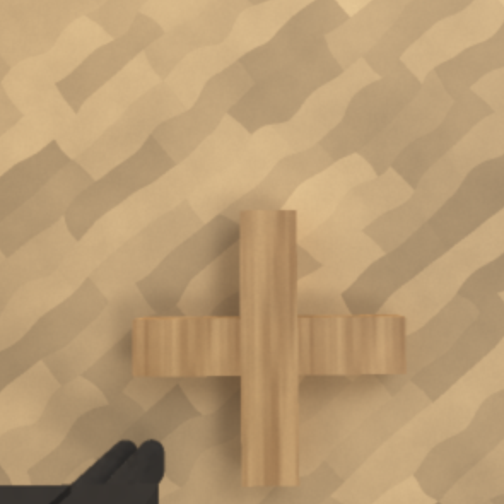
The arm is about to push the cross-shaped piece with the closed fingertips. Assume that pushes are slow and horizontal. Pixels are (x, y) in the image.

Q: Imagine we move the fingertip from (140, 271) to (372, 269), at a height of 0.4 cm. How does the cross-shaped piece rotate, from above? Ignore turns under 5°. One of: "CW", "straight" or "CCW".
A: CW
